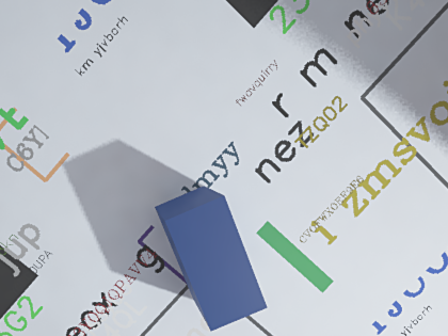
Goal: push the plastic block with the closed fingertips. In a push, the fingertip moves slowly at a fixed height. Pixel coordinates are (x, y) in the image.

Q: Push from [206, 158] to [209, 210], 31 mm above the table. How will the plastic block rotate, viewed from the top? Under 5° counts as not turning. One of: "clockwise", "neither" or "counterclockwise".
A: neither
